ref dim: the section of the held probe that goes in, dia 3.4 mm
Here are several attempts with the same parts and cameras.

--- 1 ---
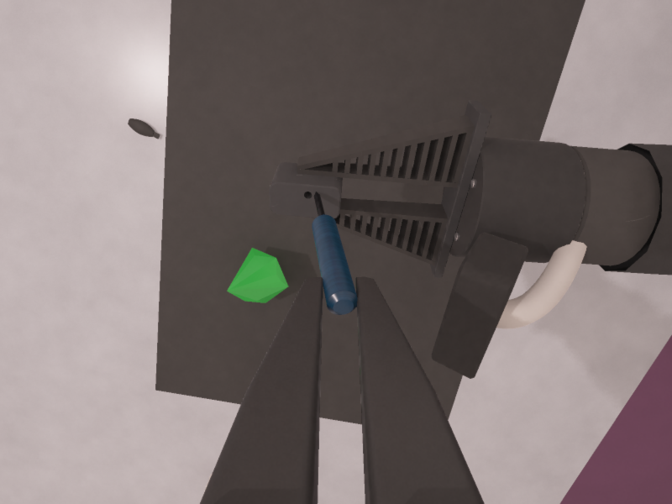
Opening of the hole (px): (307, 195)

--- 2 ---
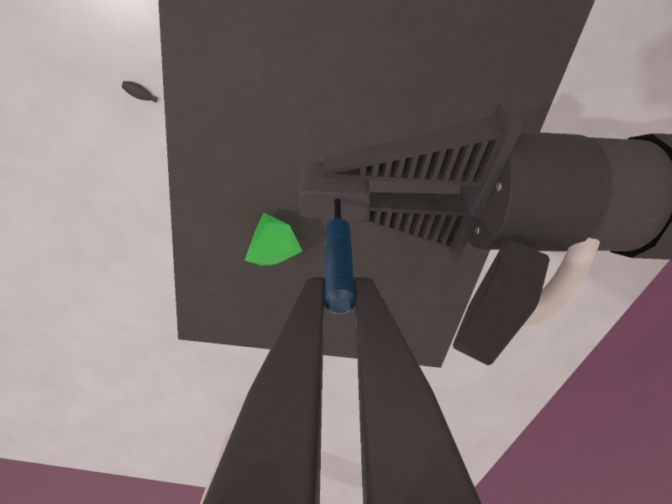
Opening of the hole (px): (337, 201)

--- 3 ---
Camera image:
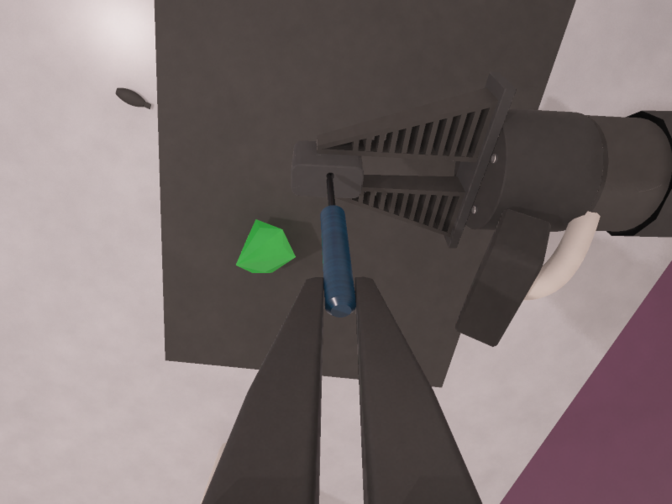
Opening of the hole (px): (330, 176)

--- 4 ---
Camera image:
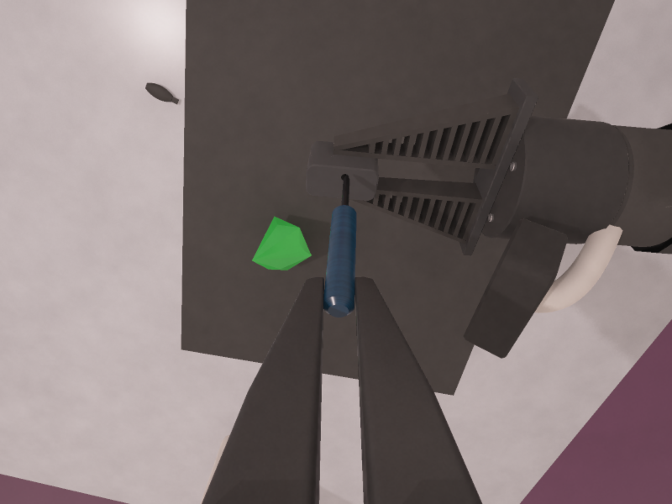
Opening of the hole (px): (345, 177)

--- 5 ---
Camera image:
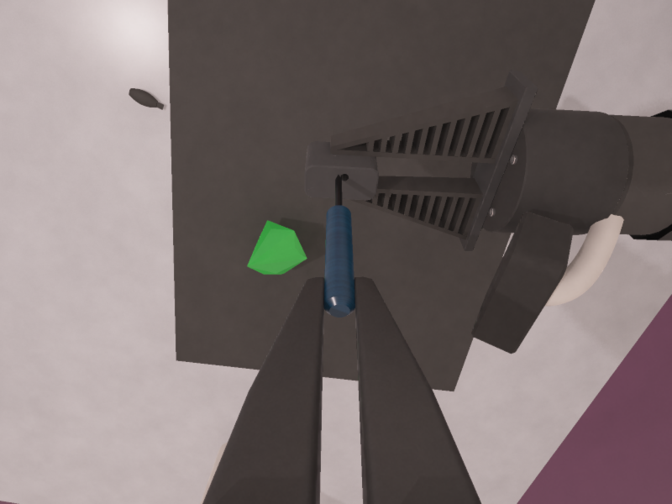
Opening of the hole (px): (344, 177)

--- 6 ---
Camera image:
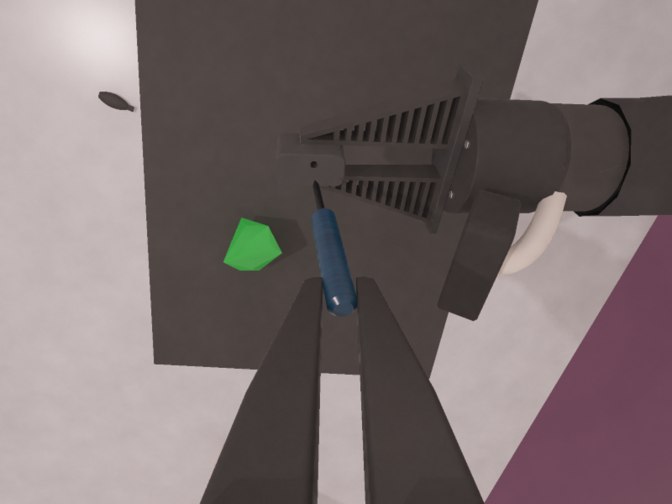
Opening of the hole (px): (313, 164)

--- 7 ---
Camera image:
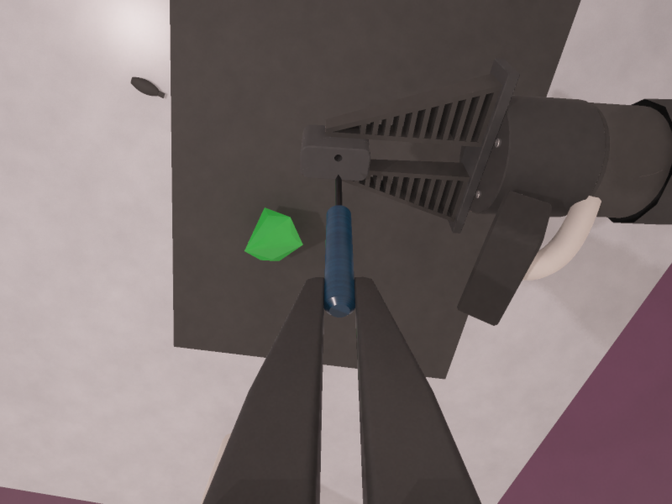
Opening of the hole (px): (338, 158)

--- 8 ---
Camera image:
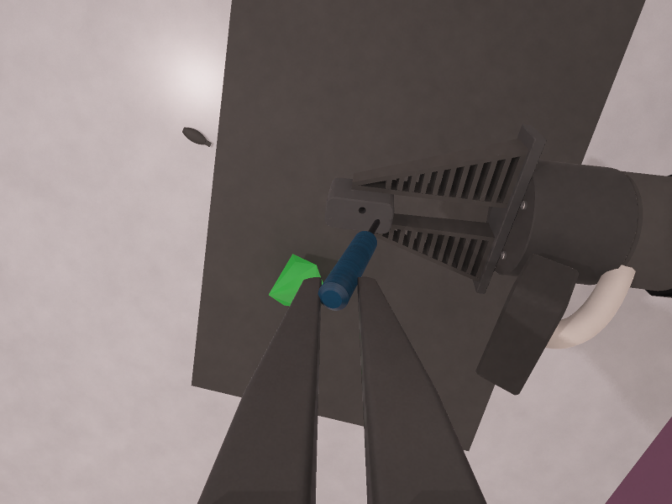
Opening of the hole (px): (362, 210)
